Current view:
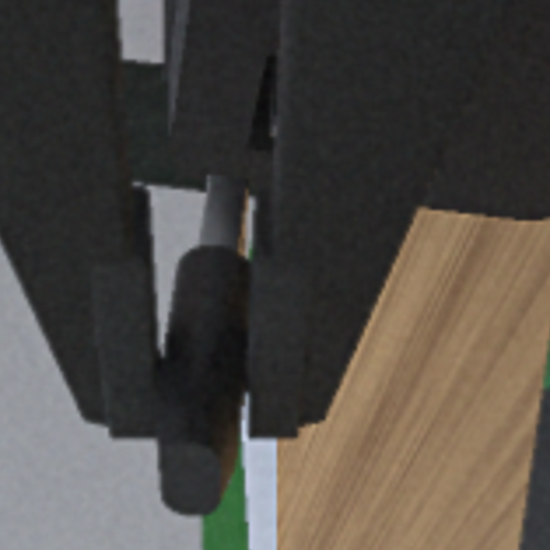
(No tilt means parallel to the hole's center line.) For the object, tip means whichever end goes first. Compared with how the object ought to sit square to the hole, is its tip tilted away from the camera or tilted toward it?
Away from the camera
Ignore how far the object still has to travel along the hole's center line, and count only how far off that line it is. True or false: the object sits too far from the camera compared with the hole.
True
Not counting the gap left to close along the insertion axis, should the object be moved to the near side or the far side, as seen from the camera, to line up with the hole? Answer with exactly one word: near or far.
near
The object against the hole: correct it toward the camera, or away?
toward the camera
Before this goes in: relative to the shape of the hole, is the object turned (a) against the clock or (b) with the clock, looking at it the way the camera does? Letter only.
a
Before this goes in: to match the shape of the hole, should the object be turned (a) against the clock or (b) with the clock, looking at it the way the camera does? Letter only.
b
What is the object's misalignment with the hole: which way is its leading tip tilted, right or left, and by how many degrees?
Right, 7 degrees
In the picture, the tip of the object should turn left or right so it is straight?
left
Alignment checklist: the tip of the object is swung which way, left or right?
right
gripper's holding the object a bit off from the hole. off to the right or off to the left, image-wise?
to the left
